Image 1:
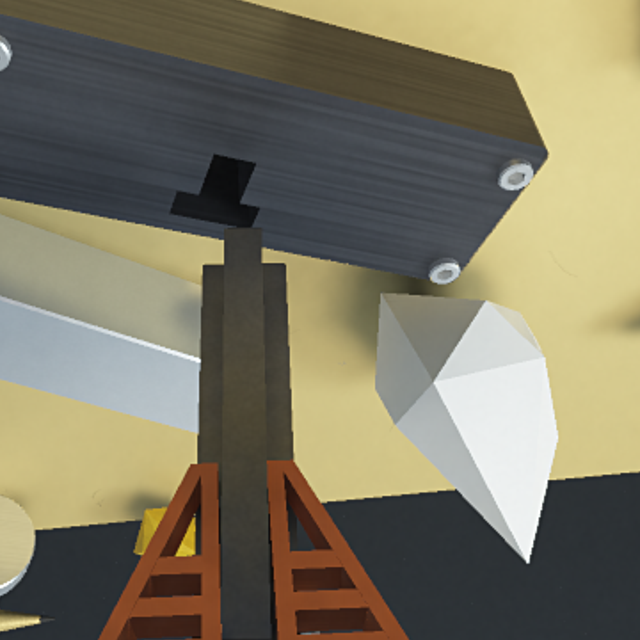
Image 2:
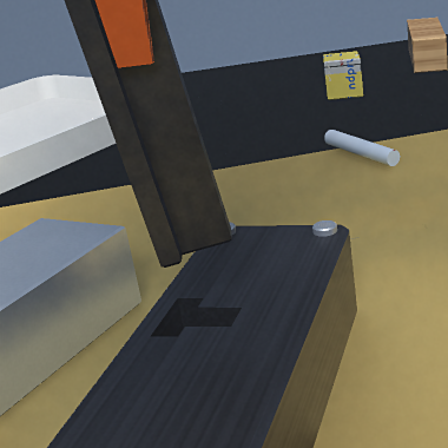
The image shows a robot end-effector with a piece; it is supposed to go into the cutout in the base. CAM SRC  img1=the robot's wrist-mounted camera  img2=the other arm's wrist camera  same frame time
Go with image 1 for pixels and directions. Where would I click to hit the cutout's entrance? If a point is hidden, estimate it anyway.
x=222, y=191

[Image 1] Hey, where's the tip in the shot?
x=243, y=250

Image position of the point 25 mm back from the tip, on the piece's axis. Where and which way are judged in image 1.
x=244, y=387

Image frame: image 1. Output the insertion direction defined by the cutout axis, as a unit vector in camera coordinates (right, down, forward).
[-0.03, -0.75, 0.66]

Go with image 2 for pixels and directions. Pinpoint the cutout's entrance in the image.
x=200, y=316

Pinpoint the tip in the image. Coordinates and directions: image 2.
x=198, y=246

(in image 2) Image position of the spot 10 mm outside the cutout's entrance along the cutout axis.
x=192, y=274

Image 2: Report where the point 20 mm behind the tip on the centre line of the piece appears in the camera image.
x=166, y=153

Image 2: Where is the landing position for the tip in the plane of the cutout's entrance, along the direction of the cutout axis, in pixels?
x=212, y=322

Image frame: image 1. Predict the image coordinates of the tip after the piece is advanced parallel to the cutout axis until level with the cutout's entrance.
x=239, y=180

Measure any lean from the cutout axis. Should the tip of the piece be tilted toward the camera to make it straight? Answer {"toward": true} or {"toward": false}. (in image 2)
{"toward": false}

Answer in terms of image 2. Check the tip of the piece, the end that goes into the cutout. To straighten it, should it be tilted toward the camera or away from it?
Away from it

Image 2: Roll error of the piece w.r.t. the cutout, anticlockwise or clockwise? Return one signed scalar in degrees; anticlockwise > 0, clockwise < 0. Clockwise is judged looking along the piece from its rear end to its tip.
19

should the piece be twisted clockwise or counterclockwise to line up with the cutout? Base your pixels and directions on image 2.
clockwise

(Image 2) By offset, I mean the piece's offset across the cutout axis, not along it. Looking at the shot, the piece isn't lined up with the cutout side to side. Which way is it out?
Right

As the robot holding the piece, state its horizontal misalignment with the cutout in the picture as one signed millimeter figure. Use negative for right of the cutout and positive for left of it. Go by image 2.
-2.2 mm

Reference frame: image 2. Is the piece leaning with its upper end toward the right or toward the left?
Its upper end is leaning toward the left.

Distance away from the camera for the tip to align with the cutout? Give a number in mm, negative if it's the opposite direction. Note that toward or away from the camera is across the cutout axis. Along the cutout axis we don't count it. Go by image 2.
3.4

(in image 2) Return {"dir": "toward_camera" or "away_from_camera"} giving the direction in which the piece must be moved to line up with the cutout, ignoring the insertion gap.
{"dir": "away_from_camera"}

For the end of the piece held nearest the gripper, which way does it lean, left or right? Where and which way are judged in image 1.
left

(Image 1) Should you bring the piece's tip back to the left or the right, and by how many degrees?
The left, 2°
